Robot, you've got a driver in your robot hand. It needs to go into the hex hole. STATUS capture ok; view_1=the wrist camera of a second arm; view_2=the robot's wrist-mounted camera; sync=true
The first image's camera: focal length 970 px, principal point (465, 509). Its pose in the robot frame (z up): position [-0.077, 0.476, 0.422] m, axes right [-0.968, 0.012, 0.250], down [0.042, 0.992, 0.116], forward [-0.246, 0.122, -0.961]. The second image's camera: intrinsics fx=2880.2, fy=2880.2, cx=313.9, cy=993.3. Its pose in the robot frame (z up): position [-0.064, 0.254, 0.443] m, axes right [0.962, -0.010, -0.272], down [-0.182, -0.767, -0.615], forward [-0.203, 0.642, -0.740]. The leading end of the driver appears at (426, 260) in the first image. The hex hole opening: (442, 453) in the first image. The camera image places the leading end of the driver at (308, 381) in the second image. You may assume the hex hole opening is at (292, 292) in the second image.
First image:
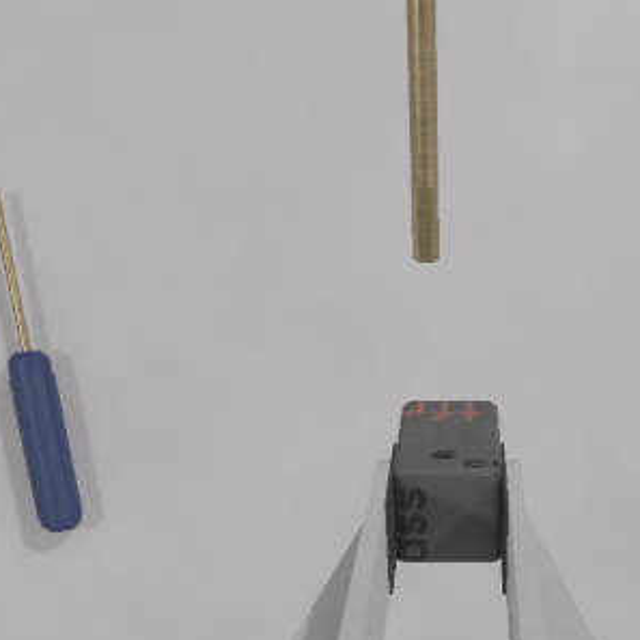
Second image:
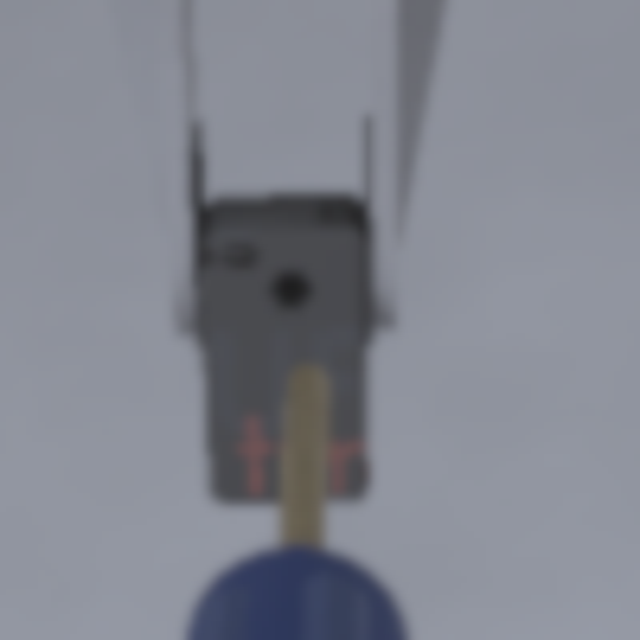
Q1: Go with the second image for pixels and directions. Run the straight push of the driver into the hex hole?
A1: No. Shift the driver 1.9 mm left. Then slide it straight in.
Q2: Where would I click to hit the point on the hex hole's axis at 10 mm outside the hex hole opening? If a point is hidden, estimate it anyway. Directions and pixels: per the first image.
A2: (441, 391)
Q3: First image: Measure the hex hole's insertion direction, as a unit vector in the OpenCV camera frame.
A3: [0.00, 0.88, 0.48]
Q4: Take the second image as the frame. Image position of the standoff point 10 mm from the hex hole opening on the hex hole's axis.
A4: (290, 320)
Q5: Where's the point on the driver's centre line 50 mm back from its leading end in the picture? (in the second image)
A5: (300, 581)
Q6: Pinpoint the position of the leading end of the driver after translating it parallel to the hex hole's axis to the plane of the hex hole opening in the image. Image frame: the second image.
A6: (312, 293)
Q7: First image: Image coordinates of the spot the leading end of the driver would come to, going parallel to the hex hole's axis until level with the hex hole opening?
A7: (429, 452)
